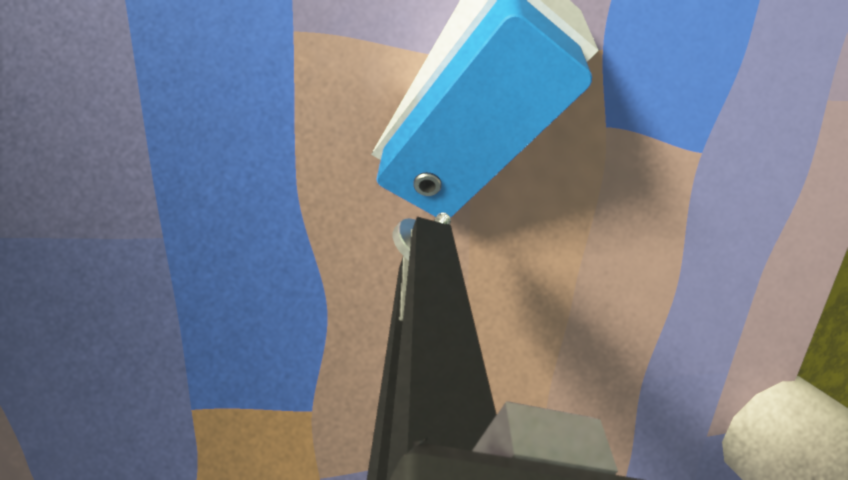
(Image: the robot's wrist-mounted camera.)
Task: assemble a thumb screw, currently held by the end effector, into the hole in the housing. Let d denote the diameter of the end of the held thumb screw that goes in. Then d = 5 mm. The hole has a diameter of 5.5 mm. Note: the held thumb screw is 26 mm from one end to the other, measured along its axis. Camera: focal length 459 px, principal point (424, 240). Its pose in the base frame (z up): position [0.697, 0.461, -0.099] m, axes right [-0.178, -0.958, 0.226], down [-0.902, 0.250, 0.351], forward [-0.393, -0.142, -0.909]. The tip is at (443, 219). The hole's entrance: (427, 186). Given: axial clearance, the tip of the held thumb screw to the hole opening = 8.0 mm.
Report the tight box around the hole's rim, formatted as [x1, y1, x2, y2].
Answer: [418, 179, 435, 192]
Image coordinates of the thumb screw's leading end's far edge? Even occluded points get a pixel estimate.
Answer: (442, 225)
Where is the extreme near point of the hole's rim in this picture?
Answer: (427, 179)
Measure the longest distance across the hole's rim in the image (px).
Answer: 17 px
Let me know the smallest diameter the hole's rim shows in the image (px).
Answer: 13 px
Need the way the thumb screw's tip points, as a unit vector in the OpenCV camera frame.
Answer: [0.31, -0.48, 0.82]
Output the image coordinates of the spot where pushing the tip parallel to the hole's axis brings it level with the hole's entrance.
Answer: (444, 202)
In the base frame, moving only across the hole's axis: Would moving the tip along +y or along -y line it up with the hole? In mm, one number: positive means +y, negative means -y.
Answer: 5
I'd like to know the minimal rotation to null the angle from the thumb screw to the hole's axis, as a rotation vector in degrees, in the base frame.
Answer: [10, -15, 10]
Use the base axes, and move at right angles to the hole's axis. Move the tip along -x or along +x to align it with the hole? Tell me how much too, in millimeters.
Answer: +x, 7 mm
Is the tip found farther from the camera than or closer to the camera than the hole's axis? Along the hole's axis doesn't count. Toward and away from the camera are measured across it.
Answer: Farther
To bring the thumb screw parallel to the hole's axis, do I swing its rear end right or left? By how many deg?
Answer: Right, 15°
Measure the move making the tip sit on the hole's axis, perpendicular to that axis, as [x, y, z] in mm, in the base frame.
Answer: [7.2, 5.0, 1.1]
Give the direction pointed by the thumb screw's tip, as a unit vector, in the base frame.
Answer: [0.06, -0.54, -0.84]
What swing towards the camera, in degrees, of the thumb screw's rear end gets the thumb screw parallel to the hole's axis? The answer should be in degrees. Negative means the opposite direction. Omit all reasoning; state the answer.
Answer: -15
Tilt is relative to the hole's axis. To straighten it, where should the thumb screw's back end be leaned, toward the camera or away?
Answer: It should be leaned away from the camera.
